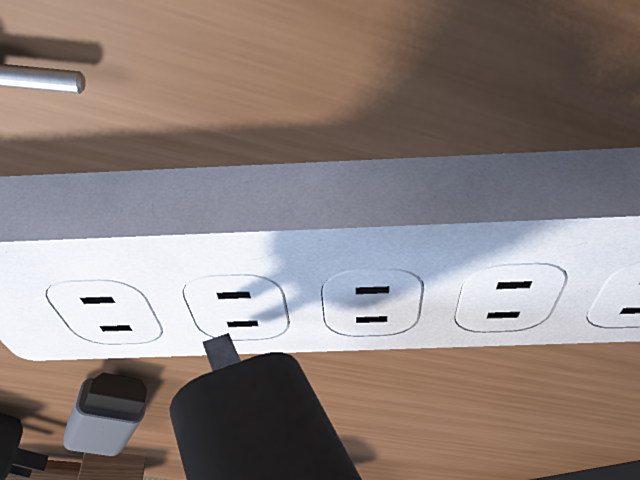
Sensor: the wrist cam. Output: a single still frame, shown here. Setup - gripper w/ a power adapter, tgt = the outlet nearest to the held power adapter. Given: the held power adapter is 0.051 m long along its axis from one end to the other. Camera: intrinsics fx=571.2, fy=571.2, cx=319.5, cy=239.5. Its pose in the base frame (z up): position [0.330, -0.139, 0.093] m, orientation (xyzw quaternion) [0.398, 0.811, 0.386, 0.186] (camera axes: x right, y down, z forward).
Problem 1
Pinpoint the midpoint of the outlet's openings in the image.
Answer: [238, 310]
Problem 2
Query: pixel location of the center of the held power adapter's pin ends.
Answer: [220, 357]
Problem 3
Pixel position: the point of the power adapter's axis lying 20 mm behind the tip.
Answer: [245, 422]
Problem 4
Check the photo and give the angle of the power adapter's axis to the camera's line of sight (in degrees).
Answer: 46
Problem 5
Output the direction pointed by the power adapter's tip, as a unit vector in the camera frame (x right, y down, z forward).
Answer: [-0.40, -0.51, 0.76]
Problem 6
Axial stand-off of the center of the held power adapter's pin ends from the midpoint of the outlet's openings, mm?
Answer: 9.7 mm
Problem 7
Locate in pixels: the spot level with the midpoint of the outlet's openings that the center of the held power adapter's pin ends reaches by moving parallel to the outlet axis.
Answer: [224, 321]
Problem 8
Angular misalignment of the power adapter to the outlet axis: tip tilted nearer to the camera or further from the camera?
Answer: Further
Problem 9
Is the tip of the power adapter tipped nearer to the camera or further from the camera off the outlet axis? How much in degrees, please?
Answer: 20° further
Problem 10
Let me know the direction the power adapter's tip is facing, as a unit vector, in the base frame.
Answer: [0.45, -0.15, -0.88]
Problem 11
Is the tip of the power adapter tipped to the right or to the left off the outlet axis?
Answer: Left
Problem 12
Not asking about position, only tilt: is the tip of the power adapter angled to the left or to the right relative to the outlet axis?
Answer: Left
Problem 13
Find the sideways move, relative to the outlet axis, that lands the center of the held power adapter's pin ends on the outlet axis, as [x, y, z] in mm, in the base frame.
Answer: [-6.6, -0.1, 0.0]
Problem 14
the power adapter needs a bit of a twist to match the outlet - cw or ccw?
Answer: ccw
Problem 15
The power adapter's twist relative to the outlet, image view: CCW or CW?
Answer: CW
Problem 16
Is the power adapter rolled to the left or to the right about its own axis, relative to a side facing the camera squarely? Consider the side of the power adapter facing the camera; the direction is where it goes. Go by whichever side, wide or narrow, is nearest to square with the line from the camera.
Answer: Right
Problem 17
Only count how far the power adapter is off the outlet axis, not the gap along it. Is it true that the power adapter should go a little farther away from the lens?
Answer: No
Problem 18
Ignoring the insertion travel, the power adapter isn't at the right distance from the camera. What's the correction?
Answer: Bring it closer to the camera.
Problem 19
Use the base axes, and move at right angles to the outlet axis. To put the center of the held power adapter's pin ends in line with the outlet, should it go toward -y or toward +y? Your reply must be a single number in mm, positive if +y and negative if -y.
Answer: -0.1
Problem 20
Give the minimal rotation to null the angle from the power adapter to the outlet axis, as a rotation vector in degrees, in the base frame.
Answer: [9, 27, 0]
